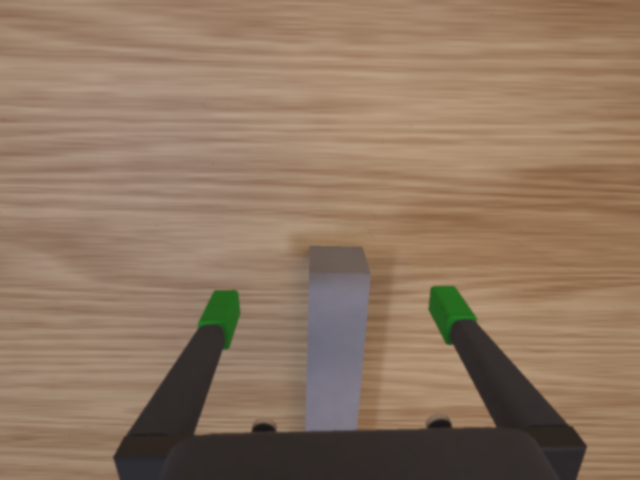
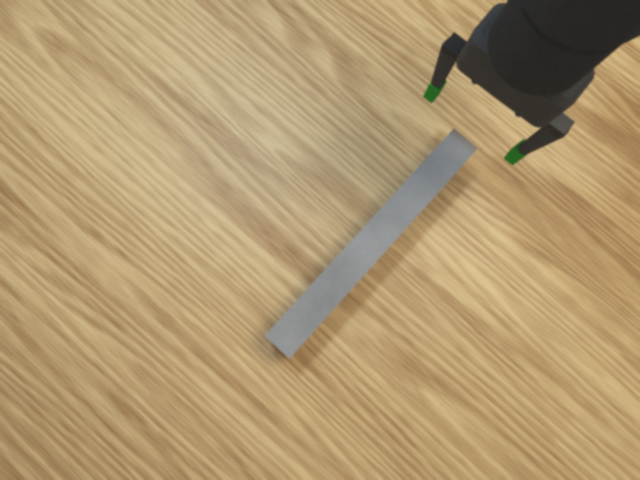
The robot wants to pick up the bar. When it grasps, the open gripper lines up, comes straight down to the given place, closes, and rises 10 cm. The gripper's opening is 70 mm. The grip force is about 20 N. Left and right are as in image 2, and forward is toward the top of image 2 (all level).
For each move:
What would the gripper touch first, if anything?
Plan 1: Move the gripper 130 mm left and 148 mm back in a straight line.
Nothing
